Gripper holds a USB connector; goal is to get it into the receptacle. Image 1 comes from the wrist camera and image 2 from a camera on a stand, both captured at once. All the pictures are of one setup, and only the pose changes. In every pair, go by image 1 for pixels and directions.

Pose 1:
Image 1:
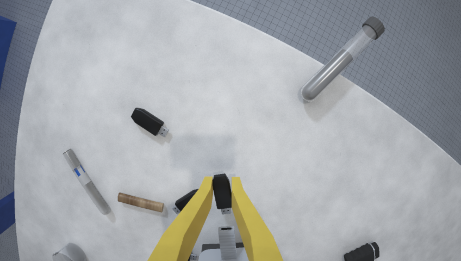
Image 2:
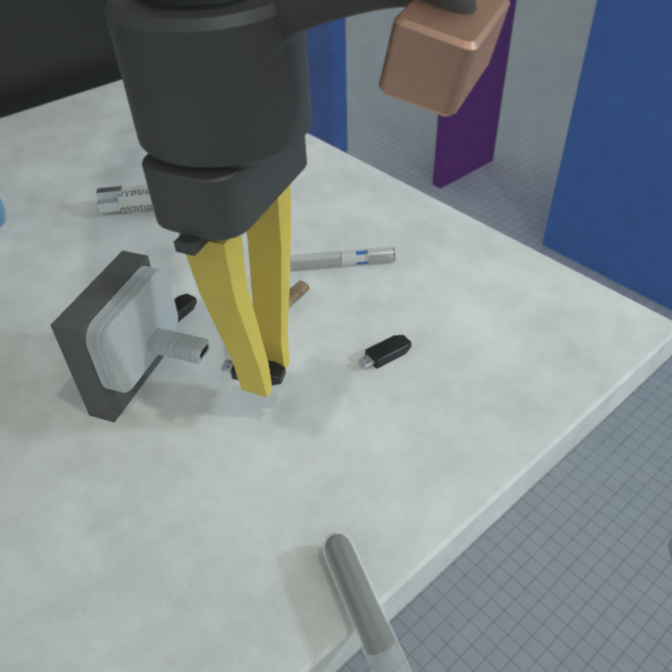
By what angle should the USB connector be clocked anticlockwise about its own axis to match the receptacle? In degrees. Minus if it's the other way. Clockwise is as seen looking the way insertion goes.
0
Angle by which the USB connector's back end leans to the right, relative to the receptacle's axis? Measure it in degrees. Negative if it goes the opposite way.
-5
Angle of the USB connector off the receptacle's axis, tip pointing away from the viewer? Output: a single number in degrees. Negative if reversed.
-1
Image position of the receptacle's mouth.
(226, 228)
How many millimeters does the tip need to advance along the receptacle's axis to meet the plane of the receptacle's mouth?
12.2 mm

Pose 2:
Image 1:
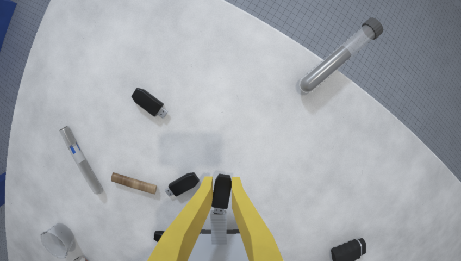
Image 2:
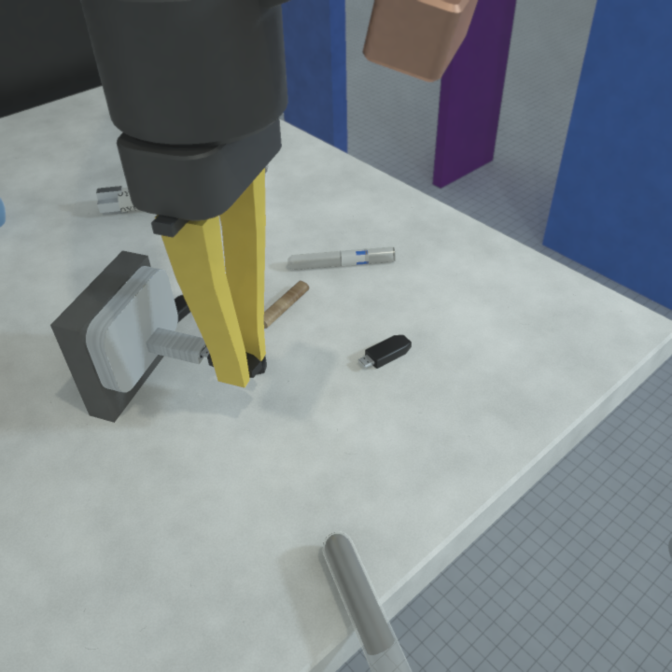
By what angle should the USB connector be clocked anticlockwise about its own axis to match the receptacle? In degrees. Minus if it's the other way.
1
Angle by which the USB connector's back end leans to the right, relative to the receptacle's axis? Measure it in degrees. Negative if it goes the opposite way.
9
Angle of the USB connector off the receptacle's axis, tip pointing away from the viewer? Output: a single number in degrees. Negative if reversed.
1
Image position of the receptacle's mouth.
(218, 212)
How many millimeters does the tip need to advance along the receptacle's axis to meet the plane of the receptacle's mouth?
0.8 mm
